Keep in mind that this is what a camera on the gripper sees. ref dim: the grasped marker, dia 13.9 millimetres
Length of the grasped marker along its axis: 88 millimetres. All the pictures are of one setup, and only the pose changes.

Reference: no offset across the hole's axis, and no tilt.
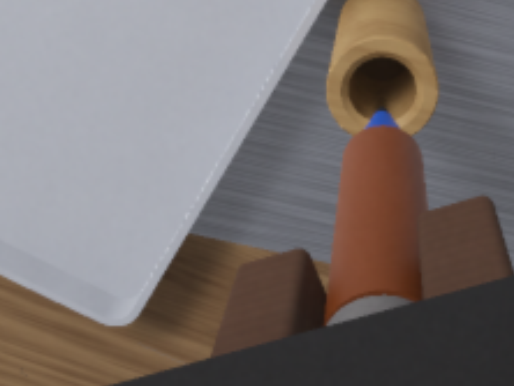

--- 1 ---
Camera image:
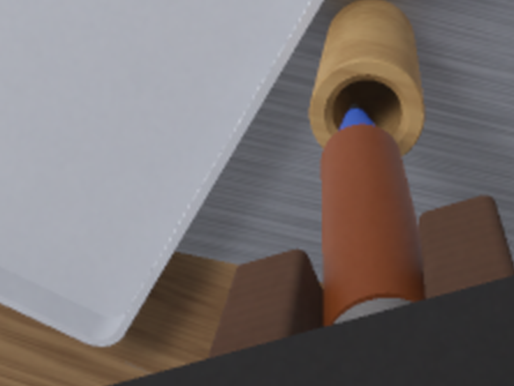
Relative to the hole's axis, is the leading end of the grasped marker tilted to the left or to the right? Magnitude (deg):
4 degrees left

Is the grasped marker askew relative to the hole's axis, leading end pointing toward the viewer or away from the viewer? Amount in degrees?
0 degrees

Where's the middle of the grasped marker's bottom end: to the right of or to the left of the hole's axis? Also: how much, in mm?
2.8 mm left

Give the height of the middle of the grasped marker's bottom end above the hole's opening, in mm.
4.7

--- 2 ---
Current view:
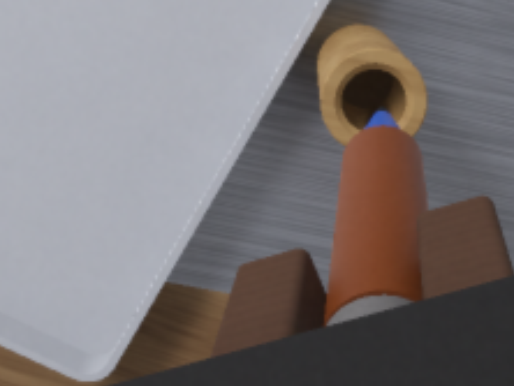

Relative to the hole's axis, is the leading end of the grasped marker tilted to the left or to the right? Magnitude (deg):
5 degrees right

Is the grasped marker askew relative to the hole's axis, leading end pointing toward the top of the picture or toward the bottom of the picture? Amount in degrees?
9 degrees up

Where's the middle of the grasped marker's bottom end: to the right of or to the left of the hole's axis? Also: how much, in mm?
0.1 mm right

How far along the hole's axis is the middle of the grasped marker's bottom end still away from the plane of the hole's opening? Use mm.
Can't tell exactly from nearly end-on: roughly 11 to 30 mm. A side view would settle it.

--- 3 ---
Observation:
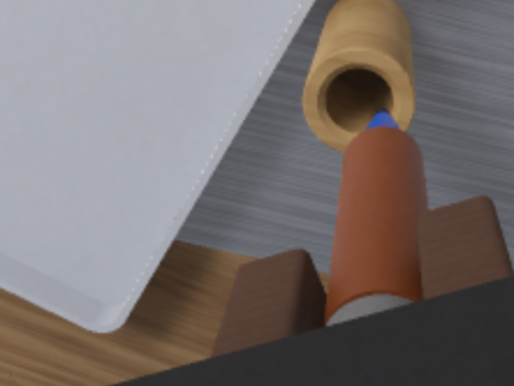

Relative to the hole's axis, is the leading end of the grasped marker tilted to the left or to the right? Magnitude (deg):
1 degree left

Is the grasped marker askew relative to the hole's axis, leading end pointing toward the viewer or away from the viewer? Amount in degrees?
0 degrees

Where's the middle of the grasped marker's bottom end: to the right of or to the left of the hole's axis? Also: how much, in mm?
5.2 mm right

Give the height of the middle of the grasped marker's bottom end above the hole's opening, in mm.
9.1
